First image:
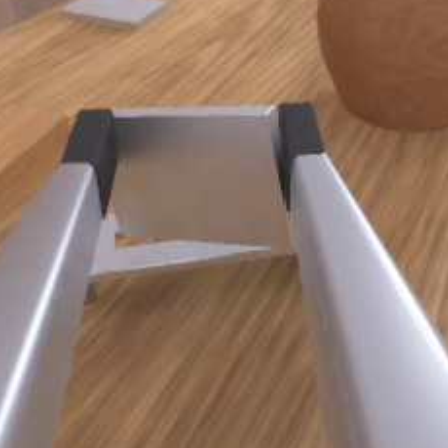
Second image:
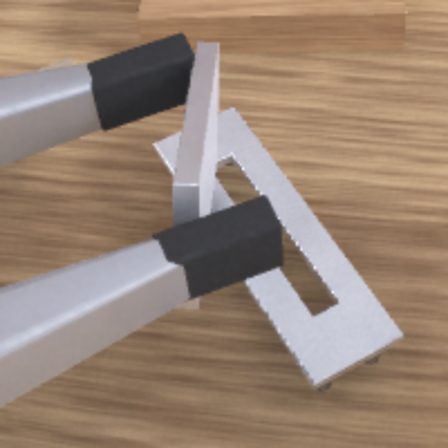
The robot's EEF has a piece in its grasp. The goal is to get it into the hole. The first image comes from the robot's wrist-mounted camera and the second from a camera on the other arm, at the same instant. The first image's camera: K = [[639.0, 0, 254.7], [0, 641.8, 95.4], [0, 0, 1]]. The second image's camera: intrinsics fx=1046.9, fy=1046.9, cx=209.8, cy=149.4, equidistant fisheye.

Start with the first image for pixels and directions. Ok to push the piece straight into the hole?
Not yet. Tilt the piece's upper end 9° right and 10° to the near side, pivoting on its lower end. Twist it 32° counterclockwise, as seen from its upper end. Move the piece 19.0 mm to the far side. Then slide it straight in.

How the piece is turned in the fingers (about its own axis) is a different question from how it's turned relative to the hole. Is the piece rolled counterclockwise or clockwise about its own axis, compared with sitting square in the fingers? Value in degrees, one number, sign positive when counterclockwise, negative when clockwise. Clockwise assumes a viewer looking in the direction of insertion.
-25
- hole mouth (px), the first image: (204, 227)
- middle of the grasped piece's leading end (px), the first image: (205, 236)
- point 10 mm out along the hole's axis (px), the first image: (203, 202)
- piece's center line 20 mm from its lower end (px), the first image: (189, 171)
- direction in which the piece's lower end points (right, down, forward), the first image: [0.18, 0.92, 0.35]
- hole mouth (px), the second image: (270, 230)
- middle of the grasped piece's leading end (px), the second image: (197, 229)
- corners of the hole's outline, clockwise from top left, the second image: (208, 165), (232, 154), (339, 302), (313, 316)
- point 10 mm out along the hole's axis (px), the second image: (269, 208)
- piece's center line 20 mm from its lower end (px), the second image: (197, 166)
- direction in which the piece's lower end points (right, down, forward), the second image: [-0.01, 0.78, 0.63]
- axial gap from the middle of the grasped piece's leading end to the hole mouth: 13.4 mm
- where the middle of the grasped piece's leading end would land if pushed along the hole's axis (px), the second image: (202, 259)
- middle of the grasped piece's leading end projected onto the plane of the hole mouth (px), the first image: (207, 273)
